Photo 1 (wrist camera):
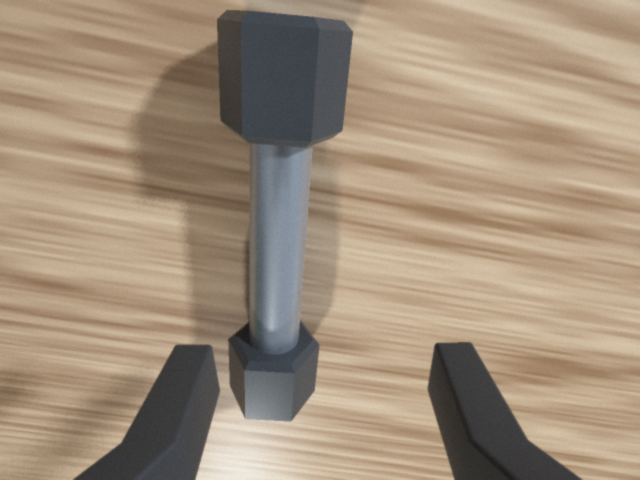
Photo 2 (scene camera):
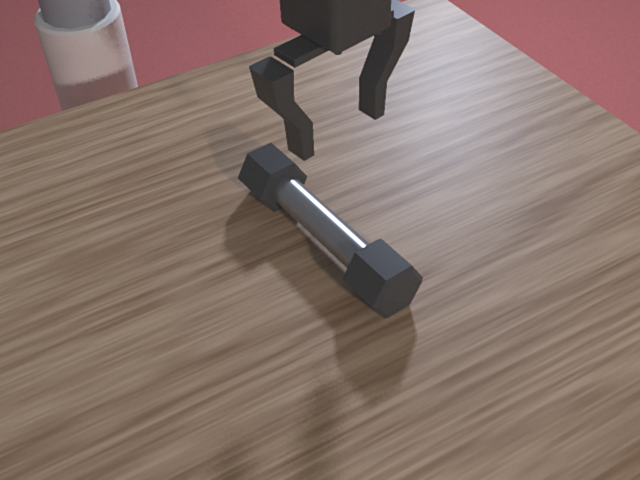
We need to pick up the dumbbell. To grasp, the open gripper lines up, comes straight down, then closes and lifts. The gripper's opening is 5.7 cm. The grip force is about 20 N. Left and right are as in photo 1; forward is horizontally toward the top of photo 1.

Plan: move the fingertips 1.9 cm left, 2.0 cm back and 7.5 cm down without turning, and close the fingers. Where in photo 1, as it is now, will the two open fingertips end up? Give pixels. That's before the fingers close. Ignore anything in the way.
[216, 276] and [341, 275]

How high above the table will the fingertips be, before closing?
1.8 cm

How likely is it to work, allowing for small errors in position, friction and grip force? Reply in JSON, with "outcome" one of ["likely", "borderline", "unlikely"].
{"outcome": "borderline"}
